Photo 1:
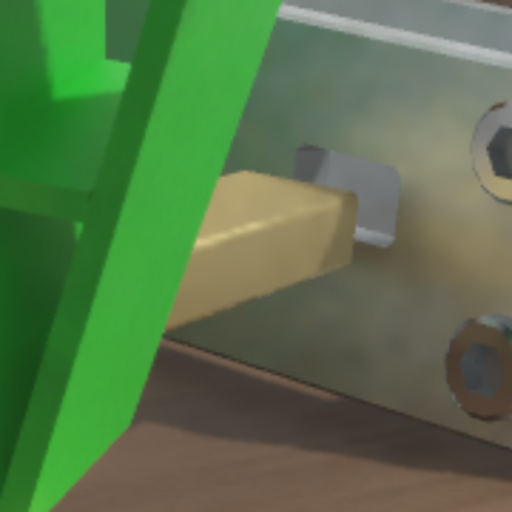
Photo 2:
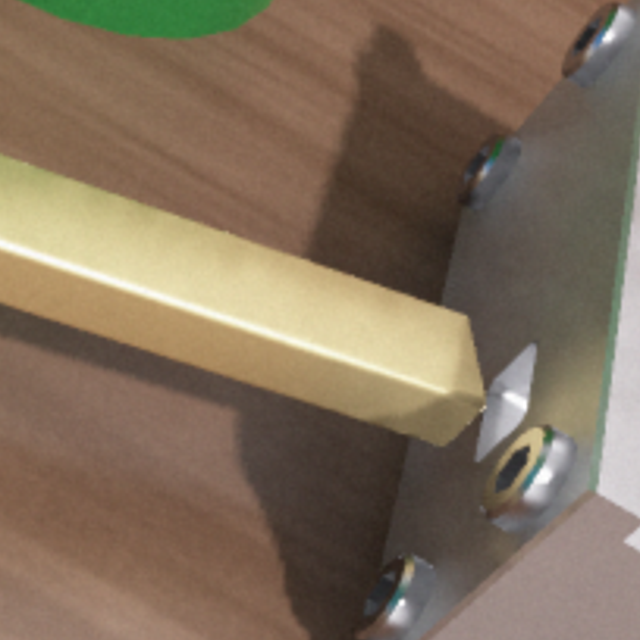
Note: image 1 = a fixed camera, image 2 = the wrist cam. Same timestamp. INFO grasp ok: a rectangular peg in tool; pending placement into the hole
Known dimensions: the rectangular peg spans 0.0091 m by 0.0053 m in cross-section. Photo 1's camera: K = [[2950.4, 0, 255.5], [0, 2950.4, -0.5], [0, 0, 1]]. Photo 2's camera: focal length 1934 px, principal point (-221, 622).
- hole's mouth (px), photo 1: (344, 195)
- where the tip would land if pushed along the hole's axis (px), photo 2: (493, 402)
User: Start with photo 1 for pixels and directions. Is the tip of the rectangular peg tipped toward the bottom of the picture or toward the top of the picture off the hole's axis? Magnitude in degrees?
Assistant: 4.4 deg up
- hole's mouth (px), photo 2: (506, 401)
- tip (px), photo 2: (457, 381)
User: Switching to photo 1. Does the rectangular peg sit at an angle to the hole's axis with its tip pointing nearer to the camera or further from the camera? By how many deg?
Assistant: 18.2 deg further
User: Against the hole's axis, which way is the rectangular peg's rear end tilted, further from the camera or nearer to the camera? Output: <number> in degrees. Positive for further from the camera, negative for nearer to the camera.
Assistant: -18.2
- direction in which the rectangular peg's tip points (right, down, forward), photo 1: [0.39, -0.05, 0.92]
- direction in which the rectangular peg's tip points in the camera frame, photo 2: [0.93, 0.25, 0.26]
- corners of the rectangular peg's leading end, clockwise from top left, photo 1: (238, 168), (361, 192), (352, 268), (229, 243)
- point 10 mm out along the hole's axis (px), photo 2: (384, 330)
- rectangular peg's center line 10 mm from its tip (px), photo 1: (237, 235)
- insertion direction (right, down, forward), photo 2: [0.87, 0.49, 0.05]
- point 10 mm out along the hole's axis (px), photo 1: (247, 203)
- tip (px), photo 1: (295, 217)
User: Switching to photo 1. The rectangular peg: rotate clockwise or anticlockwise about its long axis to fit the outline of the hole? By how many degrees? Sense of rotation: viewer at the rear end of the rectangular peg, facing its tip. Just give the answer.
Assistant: 0.0 deg
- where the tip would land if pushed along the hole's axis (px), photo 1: (323, 215)
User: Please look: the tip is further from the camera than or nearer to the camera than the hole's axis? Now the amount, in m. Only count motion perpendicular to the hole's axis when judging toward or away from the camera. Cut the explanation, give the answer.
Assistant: 0.0021 m further
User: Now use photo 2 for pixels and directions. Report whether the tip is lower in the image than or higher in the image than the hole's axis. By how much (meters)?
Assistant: 0.0005 m lower
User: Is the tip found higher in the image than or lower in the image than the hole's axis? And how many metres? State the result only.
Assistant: 0.0005 m lower
